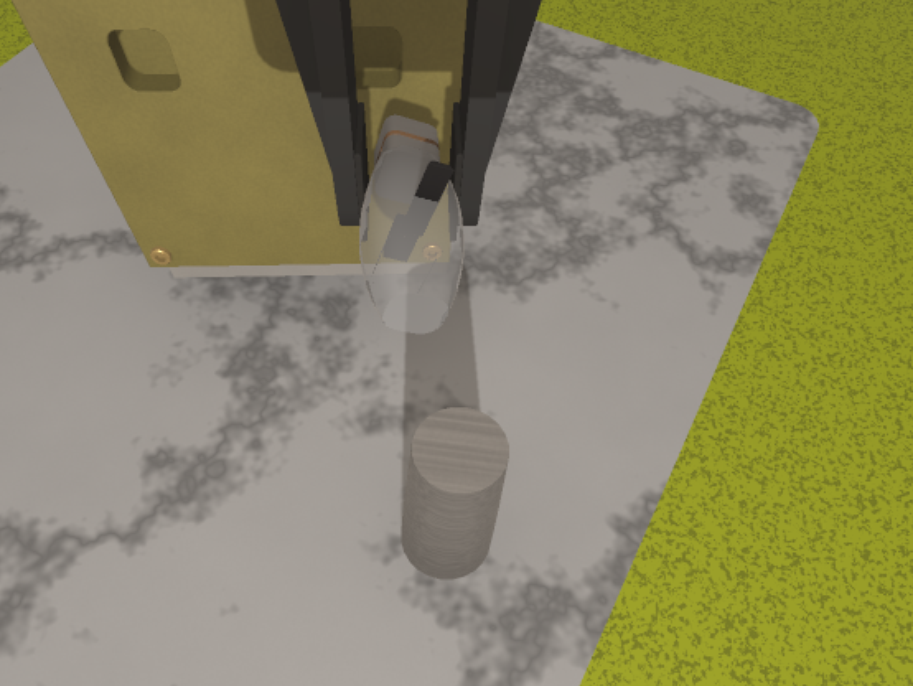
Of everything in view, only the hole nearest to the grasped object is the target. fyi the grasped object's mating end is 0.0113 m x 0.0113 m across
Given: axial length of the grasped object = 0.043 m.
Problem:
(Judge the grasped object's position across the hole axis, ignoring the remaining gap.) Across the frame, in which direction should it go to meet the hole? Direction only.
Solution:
left

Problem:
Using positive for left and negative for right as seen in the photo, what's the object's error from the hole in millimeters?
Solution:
-6.6 mm

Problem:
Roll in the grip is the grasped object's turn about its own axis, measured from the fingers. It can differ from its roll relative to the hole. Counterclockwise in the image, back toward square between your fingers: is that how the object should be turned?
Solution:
Yes

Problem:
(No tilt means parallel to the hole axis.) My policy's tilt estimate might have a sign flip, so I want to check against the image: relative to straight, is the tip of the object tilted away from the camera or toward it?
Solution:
The tip is tilted toward the camera.

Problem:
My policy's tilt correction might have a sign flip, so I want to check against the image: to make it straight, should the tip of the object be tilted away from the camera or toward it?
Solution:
The tip should be tilted away from the camera.

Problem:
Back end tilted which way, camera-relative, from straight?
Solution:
Away from the camera.

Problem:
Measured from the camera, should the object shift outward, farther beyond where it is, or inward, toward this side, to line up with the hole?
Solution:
Inward

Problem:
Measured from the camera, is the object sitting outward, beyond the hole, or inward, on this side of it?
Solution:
Outward

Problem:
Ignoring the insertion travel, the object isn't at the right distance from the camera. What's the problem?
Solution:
It's too far from the camera.

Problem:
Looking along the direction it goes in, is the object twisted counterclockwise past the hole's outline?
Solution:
No.

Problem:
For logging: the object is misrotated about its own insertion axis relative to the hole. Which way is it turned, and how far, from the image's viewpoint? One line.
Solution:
clockwise 19 degrees

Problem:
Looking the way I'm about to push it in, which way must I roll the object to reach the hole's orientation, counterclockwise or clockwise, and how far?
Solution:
Counterclockwise, 19°.
